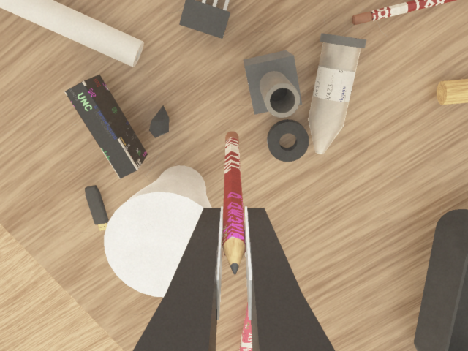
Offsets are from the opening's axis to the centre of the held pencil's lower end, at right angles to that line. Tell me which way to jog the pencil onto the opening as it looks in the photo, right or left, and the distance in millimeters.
Right, 28.3 millimeters
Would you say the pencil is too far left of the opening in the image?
Yes
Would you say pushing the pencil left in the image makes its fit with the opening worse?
Yes
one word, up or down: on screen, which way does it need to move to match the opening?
up
